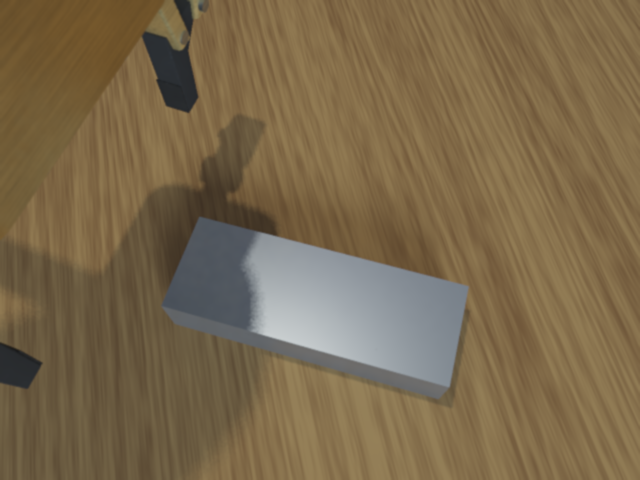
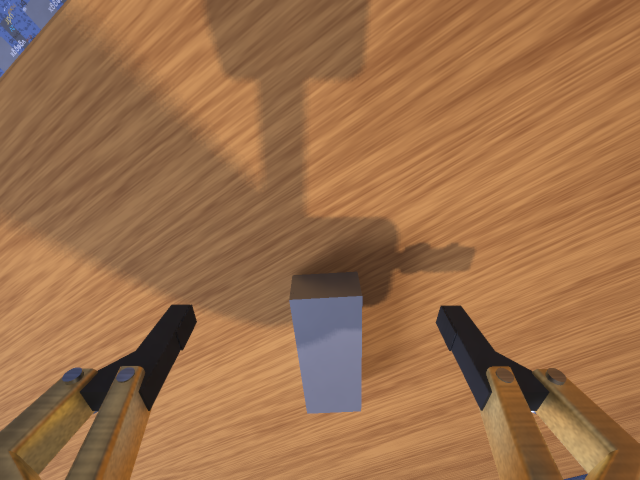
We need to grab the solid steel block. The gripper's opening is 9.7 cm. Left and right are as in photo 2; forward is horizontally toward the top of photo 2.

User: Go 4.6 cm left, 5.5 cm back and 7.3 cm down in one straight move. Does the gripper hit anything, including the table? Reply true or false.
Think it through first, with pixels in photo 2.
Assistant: Path of the gripper's tip: (316, 313) to (252, 297)
Height above the table: 4.9 cm to -2.4 cm
After 5.3 cm, a finger hits the solid steel block at (361, 322).
Answer: true
